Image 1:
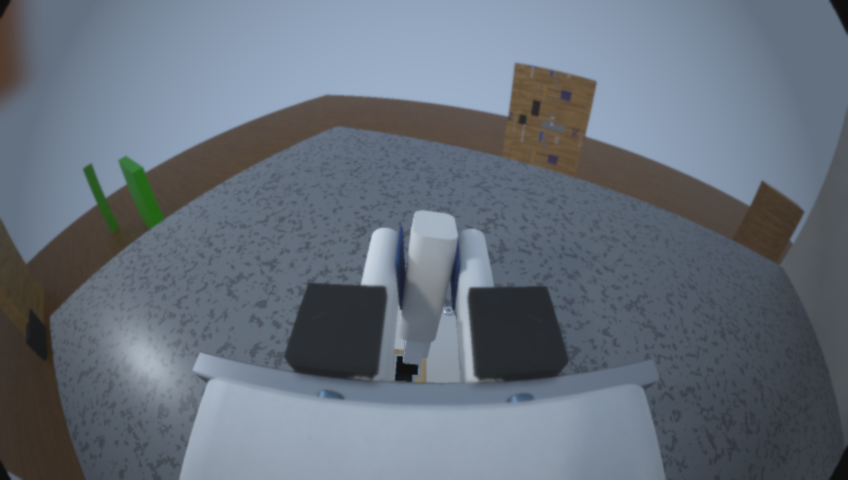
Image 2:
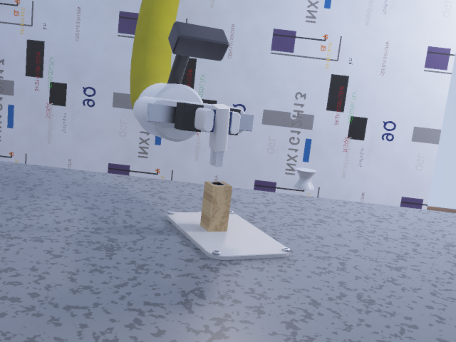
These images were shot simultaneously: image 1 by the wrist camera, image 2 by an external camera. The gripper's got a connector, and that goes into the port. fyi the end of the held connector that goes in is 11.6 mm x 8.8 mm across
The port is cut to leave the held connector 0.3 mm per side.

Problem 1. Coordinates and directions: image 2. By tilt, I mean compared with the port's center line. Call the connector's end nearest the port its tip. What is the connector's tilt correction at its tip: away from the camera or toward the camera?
The tip needs 11° toward the camera.
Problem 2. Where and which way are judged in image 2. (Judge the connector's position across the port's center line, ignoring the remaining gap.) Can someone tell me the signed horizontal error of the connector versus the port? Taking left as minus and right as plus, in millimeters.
-4 mm
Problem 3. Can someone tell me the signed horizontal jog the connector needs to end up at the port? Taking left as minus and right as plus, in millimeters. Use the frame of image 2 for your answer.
+4 mm
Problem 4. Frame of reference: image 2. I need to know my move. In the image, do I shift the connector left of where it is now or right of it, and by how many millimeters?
Right of it, 4 mm
